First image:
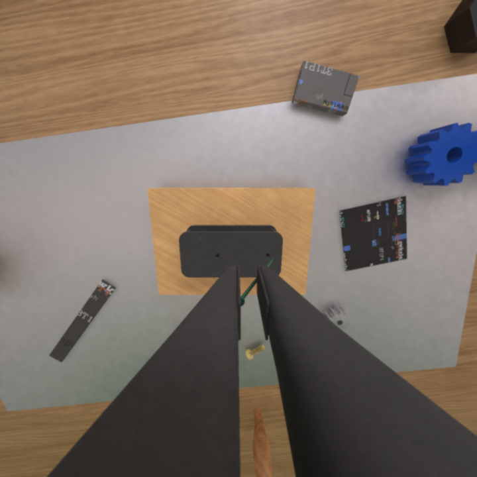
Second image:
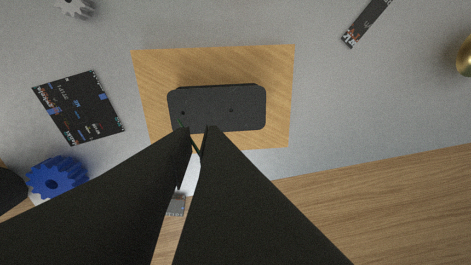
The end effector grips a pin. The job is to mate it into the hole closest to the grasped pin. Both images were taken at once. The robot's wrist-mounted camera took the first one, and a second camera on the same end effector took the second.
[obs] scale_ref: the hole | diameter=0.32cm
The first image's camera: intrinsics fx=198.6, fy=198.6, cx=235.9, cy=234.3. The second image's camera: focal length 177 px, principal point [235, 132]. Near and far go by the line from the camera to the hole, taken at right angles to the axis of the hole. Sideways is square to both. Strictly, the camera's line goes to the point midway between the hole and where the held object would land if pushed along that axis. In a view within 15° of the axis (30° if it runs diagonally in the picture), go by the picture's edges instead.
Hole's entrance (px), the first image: [267, 255]
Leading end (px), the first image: [273, 257]
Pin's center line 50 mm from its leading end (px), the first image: [255, 281]
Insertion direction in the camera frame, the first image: [0.00, -0.25, 0.97]
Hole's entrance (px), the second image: [183, 112]
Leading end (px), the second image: [177, 118]
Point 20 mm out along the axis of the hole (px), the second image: [177, 119]
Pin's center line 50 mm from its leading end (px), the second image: [192, 142]
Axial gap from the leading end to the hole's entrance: 10.0 mm
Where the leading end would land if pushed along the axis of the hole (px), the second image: [179, 115]
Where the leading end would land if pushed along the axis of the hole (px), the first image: [271, 253]
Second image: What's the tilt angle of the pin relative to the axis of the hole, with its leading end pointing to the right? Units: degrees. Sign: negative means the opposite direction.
-23
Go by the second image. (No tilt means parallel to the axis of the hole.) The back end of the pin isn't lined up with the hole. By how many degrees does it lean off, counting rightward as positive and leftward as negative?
+23°
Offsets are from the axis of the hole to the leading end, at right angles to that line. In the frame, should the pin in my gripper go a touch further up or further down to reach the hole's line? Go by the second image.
up
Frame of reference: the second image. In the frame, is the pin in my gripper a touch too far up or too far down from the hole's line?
down
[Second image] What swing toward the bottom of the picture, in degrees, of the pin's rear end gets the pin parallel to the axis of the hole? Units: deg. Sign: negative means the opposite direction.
-3
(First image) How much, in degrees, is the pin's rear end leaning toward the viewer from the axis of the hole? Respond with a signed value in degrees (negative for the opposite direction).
+14
